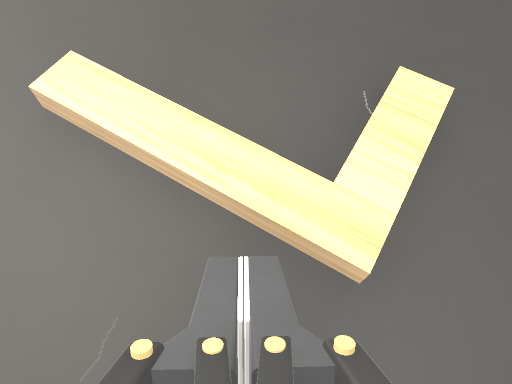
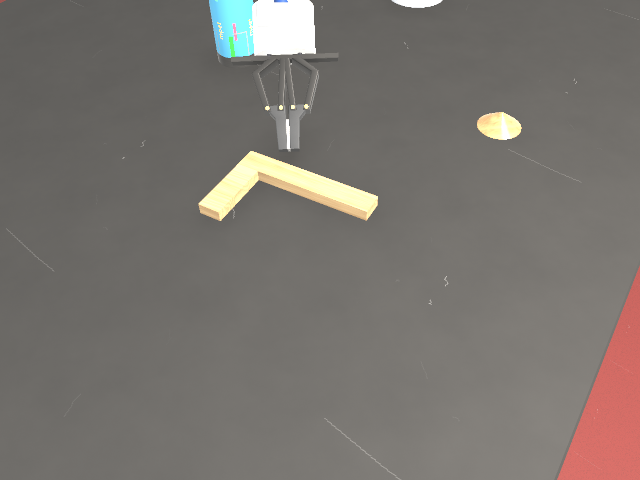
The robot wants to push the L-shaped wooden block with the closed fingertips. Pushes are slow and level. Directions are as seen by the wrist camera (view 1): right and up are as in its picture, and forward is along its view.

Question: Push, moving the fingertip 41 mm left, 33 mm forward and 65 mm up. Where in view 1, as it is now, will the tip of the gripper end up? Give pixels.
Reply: (151, 115)

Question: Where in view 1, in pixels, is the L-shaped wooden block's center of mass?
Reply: (261, 150)

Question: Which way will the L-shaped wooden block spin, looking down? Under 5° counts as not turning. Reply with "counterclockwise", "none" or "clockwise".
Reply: clockwise

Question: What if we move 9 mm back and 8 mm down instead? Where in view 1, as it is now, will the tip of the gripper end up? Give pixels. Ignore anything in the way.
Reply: (242, 321)
